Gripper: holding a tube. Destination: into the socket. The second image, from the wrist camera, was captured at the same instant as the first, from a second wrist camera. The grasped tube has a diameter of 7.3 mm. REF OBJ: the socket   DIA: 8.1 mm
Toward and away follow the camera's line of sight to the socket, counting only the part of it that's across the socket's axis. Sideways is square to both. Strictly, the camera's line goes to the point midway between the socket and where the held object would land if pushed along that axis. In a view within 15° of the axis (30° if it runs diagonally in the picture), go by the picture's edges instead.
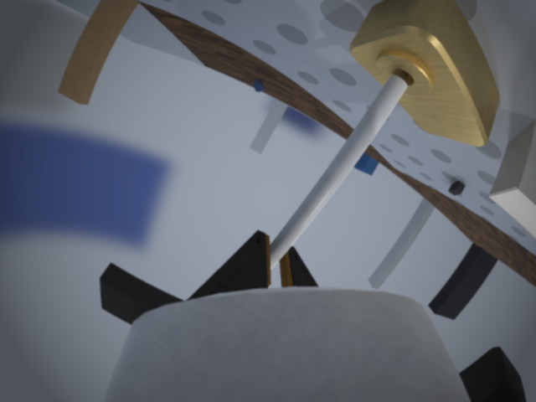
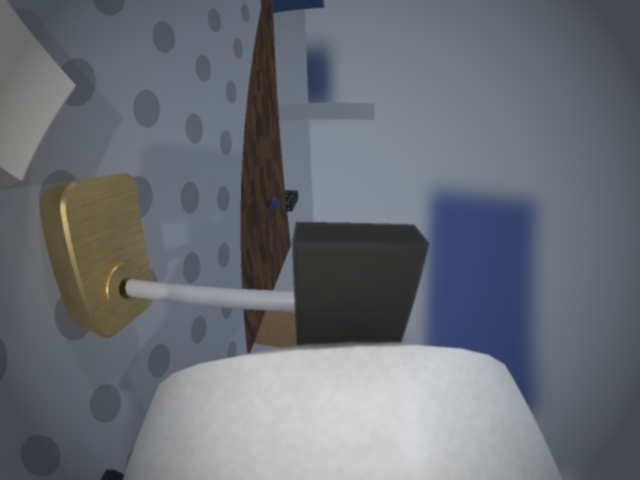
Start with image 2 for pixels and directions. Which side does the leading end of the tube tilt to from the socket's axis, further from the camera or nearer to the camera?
nearer
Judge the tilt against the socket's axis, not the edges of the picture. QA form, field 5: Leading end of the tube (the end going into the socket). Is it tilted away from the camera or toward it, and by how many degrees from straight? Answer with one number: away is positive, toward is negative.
-8°
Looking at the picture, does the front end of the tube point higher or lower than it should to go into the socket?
lower
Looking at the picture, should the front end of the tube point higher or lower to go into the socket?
higher
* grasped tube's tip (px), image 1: (398, 81)
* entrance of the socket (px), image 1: (402, 77)
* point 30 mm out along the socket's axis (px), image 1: (367, 146)
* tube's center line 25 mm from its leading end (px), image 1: (363, 135)
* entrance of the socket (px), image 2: (126, 288)
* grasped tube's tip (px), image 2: (130, 287)
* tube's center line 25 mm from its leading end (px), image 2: (177, 293)
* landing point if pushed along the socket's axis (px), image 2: (128, 287)
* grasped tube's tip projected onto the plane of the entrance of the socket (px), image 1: (400, 77)
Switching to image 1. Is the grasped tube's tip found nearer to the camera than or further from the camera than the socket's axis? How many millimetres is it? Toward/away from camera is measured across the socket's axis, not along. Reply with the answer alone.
1.1 mm further
